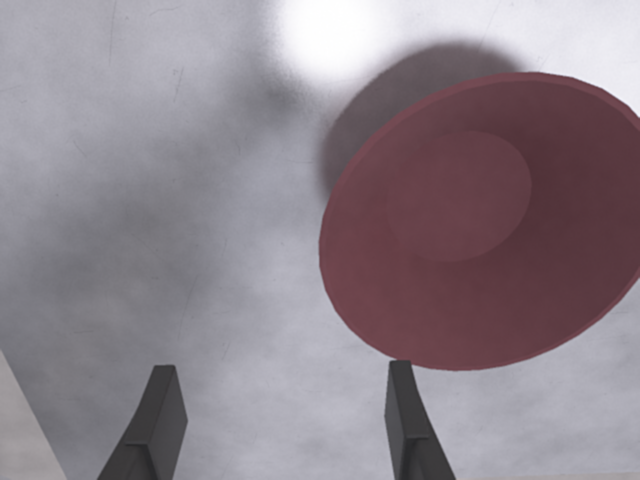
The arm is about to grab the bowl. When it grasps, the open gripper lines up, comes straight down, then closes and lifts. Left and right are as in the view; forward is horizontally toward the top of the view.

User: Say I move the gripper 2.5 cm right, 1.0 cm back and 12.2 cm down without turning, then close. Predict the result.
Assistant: It swings in the fingers, since they grip too far from its center of mass.
